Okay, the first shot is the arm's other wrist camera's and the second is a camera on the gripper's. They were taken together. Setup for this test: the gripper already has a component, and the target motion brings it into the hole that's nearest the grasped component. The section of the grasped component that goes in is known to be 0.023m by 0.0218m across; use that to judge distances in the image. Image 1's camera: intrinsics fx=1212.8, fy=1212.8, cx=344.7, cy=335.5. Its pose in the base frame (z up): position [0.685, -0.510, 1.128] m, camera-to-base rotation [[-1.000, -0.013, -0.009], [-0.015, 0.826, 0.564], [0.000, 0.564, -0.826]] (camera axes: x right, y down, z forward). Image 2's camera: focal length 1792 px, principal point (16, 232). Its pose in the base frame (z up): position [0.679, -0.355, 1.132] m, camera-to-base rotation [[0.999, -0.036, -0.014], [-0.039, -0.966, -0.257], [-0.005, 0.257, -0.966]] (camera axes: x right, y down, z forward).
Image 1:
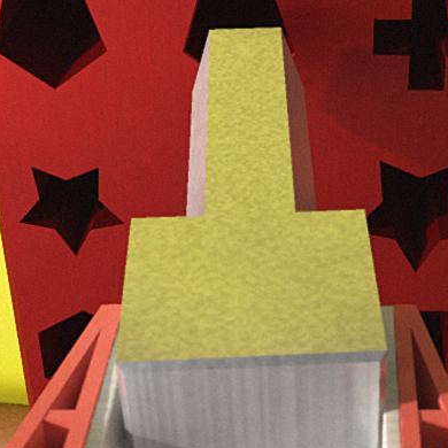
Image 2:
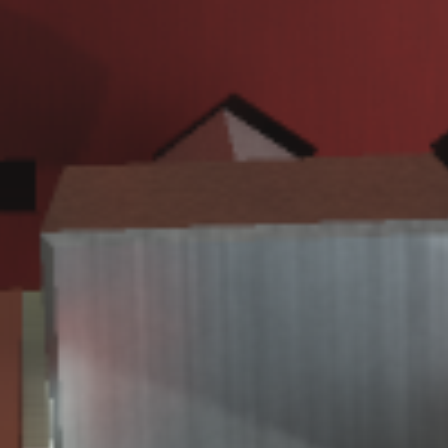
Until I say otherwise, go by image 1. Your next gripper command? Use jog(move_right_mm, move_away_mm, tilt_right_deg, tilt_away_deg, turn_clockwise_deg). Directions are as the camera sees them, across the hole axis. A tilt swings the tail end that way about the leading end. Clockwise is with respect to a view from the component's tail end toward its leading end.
jog(-3.3, -1.0, -5, -3, 1)
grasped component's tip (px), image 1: (247, 73)
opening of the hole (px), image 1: (238, 35)
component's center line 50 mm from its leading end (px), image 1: (251, 204)
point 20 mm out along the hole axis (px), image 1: (231, 70)
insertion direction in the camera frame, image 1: [0.00, -0.56, 0.83]
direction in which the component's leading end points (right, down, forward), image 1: [-0.07, -0.62, 0.78]
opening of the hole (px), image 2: (233, 178)
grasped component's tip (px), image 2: (225, 196)
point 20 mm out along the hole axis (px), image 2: (250, 211)
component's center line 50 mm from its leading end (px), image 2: (239, 272)
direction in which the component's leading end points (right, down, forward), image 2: [0.08, -0.19, 0.98]
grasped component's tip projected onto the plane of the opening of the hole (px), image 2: (213, 168)
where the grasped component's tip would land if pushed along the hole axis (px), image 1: (252, 42)

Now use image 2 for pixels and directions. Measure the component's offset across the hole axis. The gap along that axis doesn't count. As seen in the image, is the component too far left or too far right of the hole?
Too far left

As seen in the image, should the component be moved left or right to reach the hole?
Right
